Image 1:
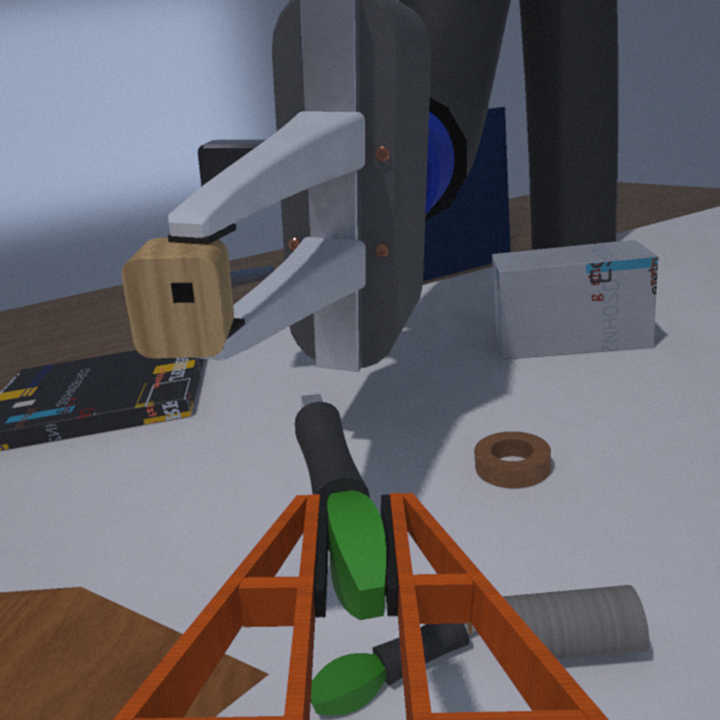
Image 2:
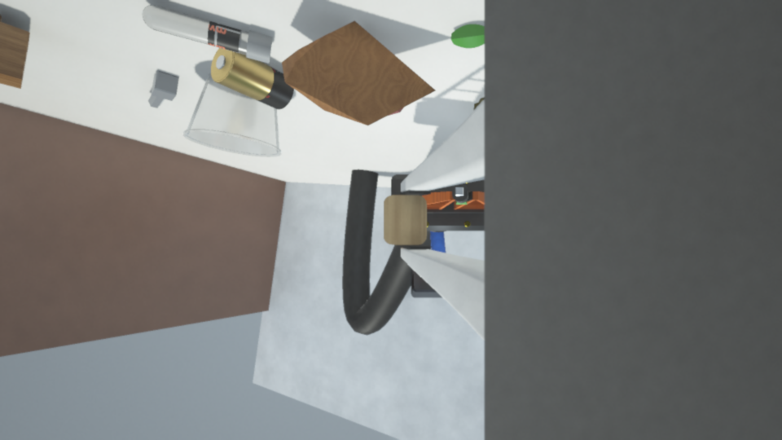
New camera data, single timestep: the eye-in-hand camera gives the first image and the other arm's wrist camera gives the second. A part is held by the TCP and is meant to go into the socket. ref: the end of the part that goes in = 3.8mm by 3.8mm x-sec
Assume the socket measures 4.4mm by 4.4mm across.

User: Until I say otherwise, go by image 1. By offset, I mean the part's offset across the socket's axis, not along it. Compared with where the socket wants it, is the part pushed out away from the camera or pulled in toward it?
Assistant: Pushed out
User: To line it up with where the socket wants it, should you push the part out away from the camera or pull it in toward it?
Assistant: Pull in
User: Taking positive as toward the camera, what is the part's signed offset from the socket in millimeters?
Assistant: -10.0 mm
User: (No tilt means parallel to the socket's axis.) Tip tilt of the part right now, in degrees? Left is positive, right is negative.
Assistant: +9°
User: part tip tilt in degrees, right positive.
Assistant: -9
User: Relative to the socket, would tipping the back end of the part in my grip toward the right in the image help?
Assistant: No
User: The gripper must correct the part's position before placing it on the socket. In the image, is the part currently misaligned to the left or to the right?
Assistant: To the right
